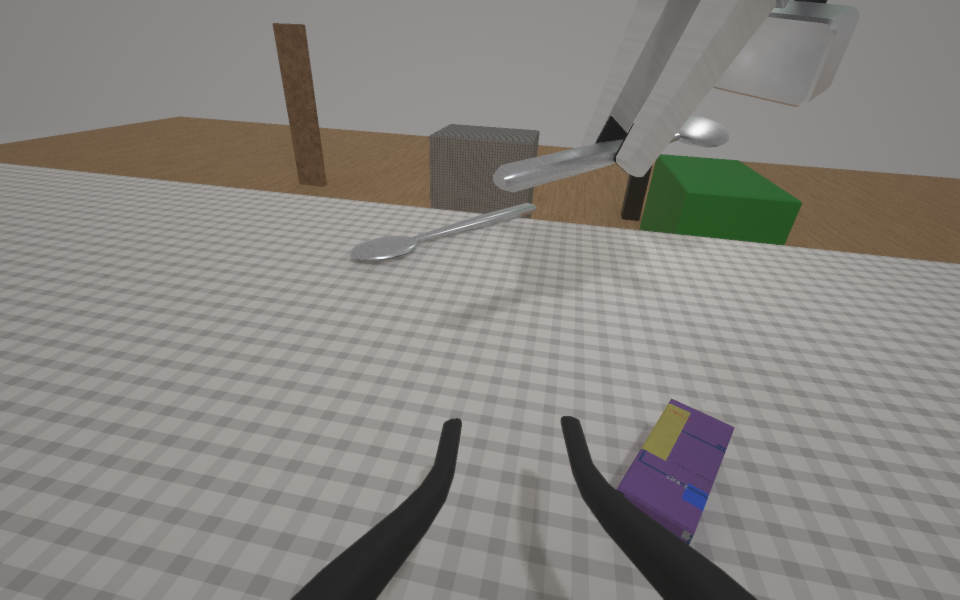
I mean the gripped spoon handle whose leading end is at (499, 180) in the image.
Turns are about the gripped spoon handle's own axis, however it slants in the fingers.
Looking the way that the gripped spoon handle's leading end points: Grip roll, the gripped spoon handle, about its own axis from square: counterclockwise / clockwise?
Counterclockwise
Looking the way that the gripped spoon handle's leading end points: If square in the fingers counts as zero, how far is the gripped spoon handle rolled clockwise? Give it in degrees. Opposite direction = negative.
-13
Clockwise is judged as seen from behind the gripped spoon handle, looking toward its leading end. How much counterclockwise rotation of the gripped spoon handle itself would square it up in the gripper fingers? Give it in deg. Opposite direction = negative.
-13
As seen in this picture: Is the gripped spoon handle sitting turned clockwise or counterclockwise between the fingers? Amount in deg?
13 degrees clockwise
